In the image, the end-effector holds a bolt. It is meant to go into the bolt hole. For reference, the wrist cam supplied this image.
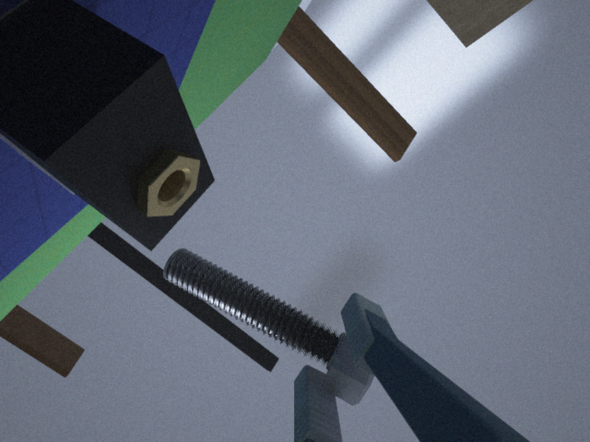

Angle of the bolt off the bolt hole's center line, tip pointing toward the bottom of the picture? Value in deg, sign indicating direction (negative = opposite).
7.6
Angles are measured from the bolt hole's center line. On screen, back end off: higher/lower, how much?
Higher, 7.6°
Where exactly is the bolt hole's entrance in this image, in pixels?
x=175, y=188
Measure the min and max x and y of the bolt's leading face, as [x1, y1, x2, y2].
[163, 248, 185, 278]
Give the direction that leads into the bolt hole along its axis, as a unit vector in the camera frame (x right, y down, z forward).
[-0.82, -0.54, 0.21]
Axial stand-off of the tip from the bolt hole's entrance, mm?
19.9 mm
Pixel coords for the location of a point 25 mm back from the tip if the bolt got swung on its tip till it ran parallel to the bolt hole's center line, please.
x=218, y=296
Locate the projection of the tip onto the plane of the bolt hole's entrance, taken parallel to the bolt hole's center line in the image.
x=141, y=238
